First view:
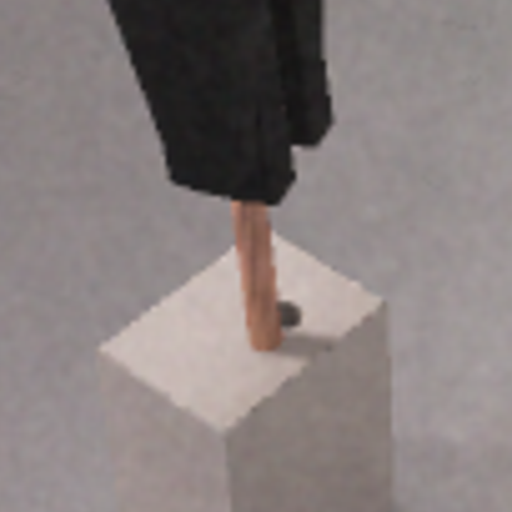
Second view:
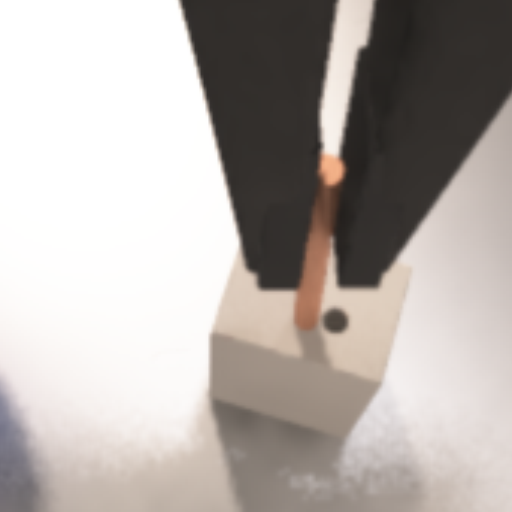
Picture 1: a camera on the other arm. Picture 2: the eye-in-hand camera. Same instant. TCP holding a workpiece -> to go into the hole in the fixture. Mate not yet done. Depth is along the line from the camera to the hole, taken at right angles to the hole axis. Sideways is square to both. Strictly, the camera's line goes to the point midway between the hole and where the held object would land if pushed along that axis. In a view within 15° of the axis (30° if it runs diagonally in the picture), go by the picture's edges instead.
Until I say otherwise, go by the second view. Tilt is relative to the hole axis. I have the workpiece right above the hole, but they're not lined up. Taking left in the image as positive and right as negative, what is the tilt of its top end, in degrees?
3°
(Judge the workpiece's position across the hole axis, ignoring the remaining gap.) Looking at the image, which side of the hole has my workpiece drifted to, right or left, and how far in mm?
Left, 4.5 mm
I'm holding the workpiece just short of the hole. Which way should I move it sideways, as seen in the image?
Right.
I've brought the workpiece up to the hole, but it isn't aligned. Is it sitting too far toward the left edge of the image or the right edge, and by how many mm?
The left edge, 4.5 mm
